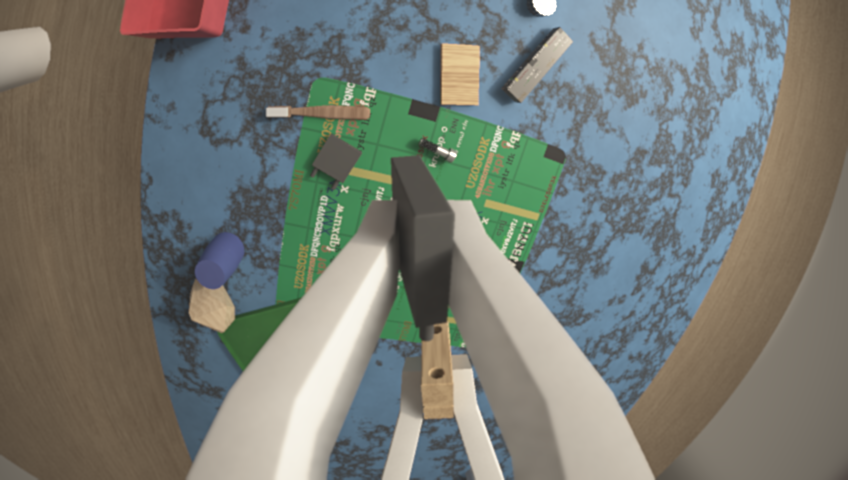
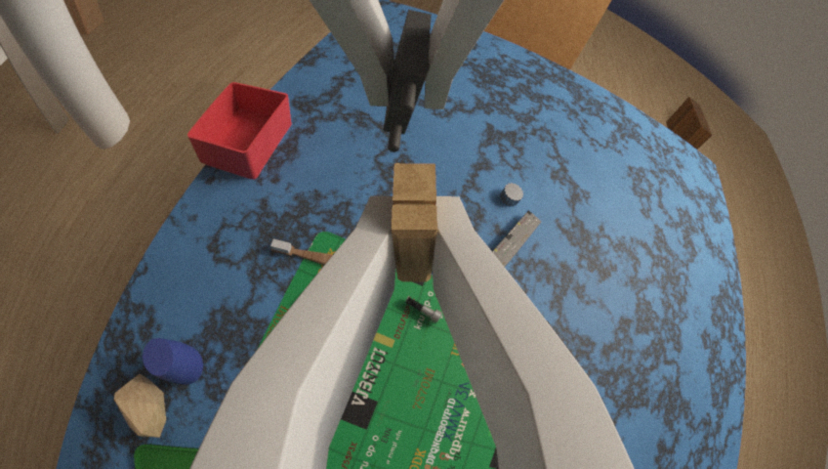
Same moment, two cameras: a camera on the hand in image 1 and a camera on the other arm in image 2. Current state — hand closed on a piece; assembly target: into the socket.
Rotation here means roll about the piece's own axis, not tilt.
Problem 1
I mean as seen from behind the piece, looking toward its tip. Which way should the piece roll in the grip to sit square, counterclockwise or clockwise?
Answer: Clockwise
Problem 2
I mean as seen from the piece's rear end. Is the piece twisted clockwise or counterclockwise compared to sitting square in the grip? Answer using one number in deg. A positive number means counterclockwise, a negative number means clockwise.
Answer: 13
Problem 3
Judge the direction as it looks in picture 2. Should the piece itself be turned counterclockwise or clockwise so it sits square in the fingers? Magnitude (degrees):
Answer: Counterclockwise, 13°
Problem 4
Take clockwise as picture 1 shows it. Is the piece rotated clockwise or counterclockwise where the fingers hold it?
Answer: Counterclockwise
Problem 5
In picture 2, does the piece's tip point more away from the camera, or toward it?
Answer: Toward
